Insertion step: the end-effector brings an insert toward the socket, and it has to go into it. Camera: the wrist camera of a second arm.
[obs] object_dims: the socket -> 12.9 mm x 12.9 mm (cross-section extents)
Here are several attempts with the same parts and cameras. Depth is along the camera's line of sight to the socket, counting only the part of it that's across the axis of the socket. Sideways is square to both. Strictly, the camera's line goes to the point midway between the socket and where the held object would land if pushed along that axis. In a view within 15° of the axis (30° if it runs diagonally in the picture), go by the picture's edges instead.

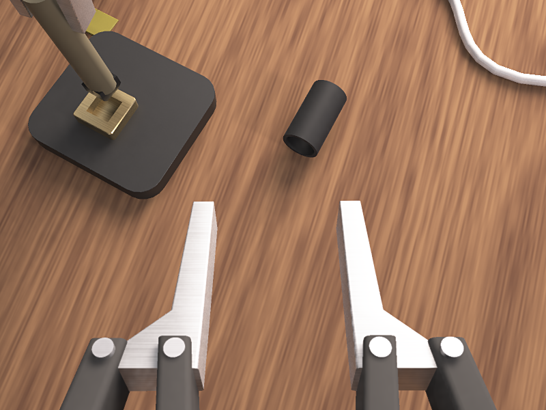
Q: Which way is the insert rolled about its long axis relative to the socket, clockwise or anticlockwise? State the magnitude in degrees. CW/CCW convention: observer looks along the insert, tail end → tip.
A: clockwise, 6°
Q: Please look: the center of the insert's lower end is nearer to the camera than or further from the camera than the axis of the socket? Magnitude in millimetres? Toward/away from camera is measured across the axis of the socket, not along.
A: further, 3.1 mm
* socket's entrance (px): (104, 106)

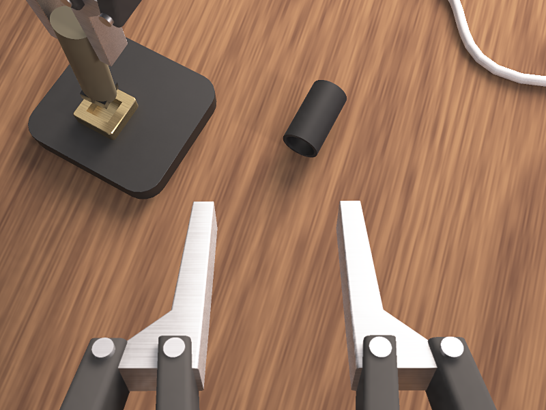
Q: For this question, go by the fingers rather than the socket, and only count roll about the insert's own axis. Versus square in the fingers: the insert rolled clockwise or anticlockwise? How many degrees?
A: anticlockwise, 7°
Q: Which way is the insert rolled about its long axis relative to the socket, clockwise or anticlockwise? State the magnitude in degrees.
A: anticlockwise, 7°
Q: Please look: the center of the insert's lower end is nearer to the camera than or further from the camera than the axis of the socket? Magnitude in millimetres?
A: nearer, 1.9 mm
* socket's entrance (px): (104, 106)

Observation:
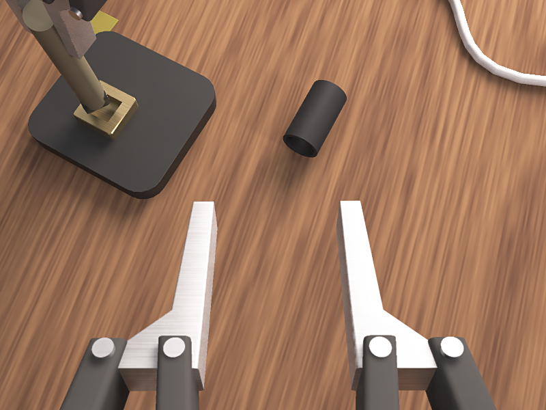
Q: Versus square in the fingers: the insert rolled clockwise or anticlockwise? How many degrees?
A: clockwise, 32°
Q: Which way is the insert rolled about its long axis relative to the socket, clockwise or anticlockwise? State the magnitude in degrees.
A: clockwise, 32°
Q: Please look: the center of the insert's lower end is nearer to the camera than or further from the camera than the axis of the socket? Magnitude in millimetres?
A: further, 2.2 mm
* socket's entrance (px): (104, 106)

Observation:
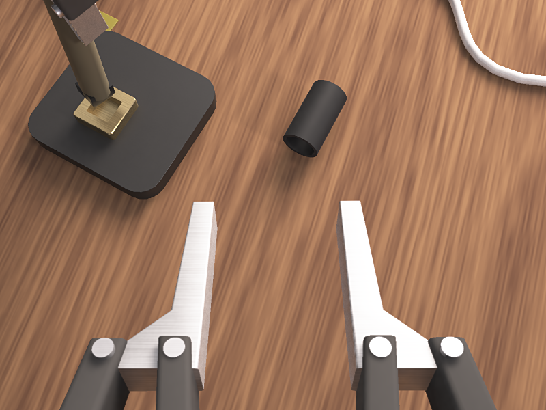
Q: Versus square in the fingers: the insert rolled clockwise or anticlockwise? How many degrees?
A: clockwise, 1°
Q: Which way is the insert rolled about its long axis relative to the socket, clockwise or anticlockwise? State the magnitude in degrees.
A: clockwise, 18°
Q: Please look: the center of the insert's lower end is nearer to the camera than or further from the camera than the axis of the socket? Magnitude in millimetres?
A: further, 0.1 mm
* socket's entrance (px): (104, 106)

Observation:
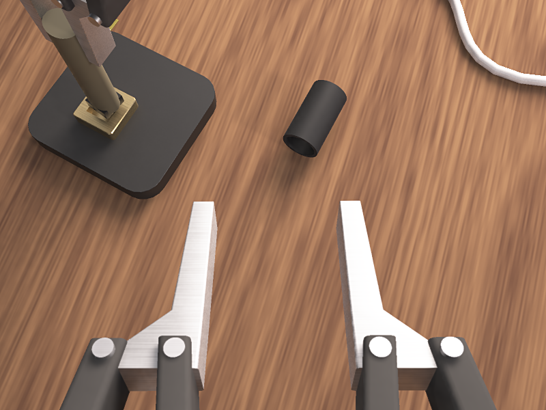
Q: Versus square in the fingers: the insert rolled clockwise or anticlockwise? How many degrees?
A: clockwise, 8°
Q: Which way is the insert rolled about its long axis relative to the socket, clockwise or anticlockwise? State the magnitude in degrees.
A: clockwise, 8°
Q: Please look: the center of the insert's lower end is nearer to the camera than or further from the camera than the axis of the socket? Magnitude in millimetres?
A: nearer, 1.8 mm
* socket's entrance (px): (104, 106)

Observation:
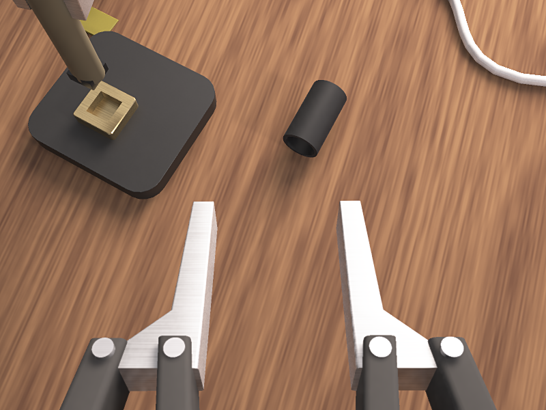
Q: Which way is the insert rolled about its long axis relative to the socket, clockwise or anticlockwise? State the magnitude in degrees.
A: anticlockwise, 2°
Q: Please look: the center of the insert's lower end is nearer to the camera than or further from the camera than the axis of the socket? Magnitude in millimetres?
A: further, 1.0 mm
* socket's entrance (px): (104, 106)

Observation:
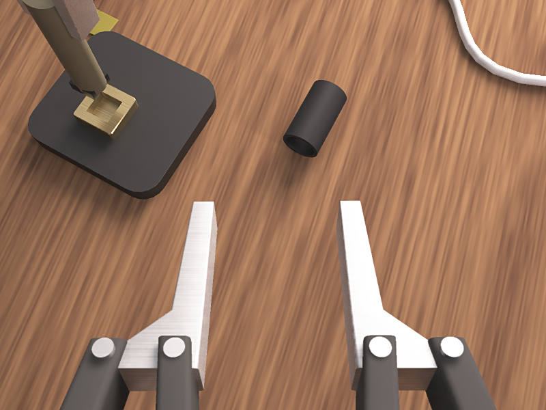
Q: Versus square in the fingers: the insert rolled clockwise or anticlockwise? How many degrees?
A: 0°
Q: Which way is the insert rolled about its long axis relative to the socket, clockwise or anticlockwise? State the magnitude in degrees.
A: 0°
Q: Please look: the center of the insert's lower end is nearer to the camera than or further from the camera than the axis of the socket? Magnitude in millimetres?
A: 0.0 mm
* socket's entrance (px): (104, 106)
